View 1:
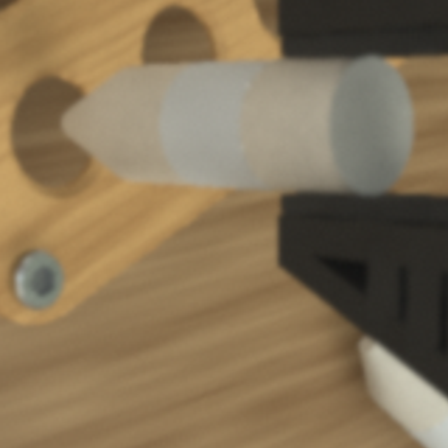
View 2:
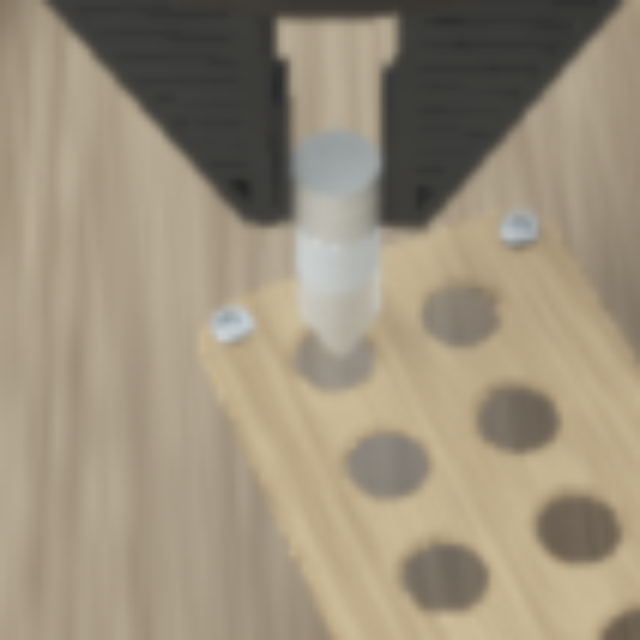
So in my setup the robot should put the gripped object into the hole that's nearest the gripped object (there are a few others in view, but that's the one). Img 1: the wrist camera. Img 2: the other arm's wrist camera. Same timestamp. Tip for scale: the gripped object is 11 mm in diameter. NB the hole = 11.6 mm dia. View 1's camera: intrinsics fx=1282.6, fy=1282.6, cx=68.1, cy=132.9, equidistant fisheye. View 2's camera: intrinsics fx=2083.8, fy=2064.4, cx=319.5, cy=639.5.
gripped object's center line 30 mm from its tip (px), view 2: [336, 204]
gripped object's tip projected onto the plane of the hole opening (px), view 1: [61, 122]
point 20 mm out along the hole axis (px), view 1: [200, 133]
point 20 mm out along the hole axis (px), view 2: [331, 264]
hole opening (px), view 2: [334, 355]
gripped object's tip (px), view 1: [72, 122]
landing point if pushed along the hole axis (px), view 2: [341, 355]
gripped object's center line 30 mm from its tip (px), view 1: [298, 125]
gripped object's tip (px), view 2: [340, 347]
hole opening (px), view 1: [61, 132]
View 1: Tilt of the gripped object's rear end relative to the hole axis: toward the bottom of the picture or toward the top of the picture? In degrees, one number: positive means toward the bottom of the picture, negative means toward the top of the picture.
0
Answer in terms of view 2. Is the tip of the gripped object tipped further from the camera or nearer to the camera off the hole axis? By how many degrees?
0°
